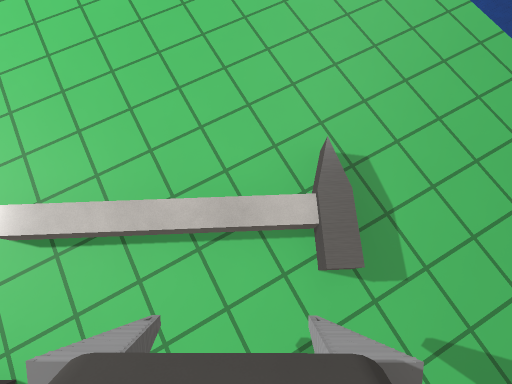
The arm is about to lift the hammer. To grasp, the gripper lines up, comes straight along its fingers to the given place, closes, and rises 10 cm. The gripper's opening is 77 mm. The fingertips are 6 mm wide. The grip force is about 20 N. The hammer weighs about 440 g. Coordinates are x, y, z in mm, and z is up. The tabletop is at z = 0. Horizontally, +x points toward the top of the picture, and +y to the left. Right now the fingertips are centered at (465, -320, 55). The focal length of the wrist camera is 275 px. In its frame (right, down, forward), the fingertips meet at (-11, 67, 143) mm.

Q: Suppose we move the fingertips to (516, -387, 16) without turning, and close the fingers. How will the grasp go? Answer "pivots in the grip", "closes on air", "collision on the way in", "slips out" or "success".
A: success
